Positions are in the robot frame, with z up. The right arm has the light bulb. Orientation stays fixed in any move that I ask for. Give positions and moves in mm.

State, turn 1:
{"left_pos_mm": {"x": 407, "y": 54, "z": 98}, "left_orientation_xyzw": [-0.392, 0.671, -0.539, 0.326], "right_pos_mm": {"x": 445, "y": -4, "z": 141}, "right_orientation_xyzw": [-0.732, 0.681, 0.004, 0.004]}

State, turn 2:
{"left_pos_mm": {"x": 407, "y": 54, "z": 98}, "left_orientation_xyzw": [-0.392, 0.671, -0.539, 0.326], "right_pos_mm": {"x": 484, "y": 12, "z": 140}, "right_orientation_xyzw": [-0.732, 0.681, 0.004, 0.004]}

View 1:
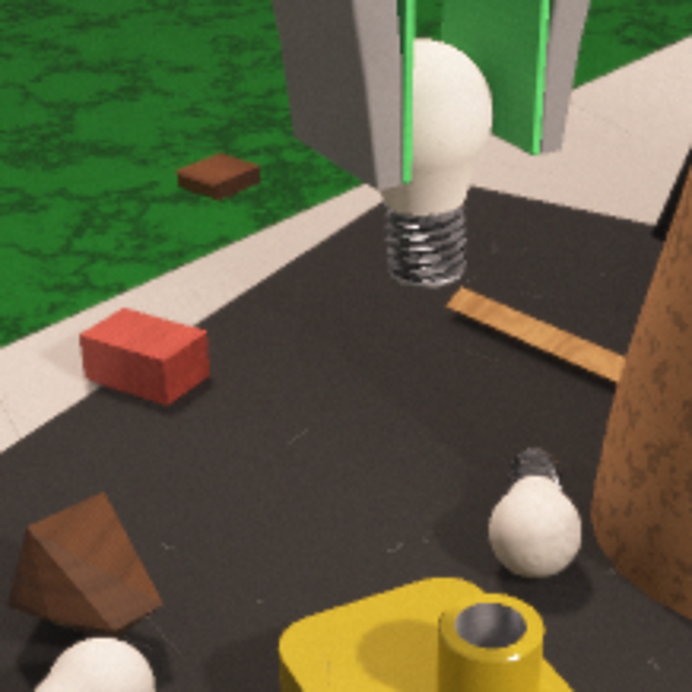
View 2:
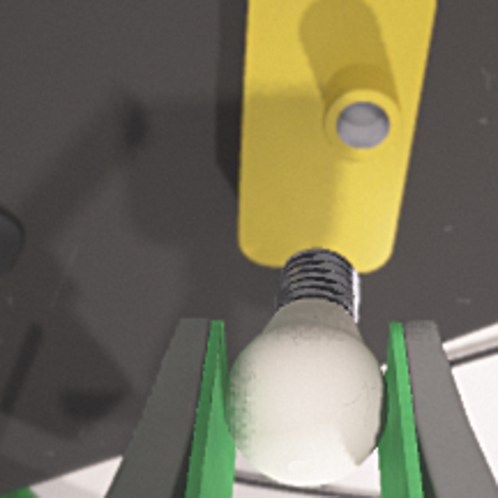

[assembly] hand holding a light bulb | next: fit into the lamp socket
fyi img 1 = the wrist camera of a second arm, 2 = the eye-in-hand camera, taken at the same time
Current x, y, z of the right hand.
{"x": 484, "y": 12, "z": 140}
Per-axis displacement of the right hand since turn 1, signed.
{"x": 39, "y": 16, "z": -1}
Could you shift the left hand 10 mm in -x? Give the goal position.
{"x": 397, "y": 54, "z": 98}
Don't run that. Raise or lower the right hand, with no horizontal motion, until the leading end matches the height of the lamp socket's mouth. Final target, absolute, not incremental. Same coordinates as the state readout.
{"x": 484, "y": 12, "z": 73}
